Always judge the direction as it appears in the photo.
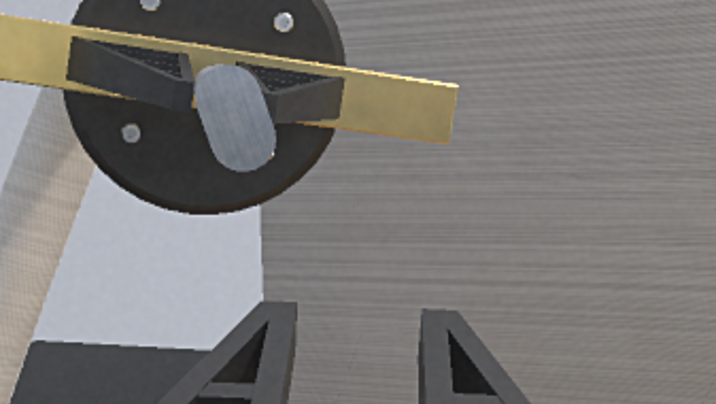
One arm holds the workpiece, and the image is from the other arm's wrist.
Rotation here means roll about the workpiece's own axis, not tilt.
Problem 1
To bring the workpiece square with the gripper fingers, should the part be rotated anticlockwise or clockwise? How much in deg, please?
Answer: 27.2° clockwise
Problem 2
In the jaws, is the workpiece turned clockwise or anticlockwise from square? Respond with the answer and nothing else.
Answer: anticlockwise
